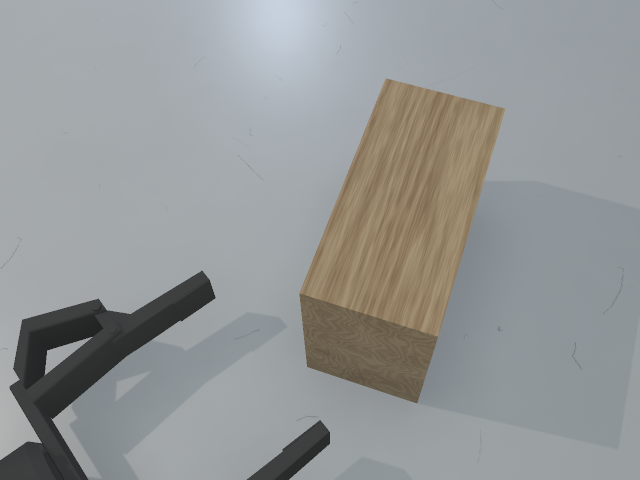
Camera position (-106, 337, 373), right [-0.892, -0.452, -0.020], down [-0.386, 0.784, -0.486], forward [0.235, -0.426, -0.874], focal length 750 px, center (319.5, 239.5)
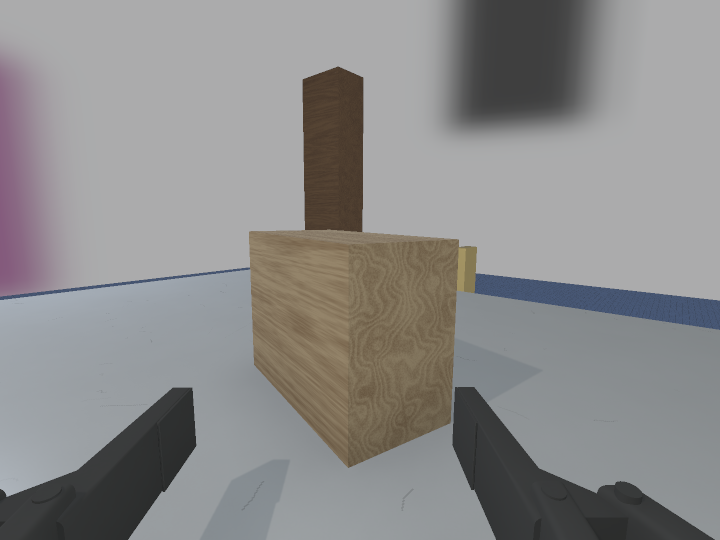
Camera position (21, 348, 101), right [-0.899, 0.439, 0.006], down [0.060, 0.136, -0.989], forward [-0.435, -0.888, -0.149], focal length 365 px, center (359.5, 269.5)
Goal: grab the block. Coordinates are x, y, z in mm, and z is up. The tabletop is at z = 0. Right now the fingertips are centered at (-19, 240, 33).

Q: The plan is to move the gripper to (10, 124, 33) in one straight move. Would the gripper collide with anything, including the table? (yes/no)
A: yes

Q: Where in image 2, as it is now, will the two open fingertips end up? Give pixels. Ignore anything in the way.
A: (133, 331) and (284, 331)

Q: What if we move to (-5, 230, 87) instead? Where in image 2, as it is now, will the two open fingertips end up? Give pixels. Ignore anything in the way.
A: (137, 259) and (407, 260)

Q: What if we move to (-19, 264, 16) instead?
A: (201, 515) and (507, 513)
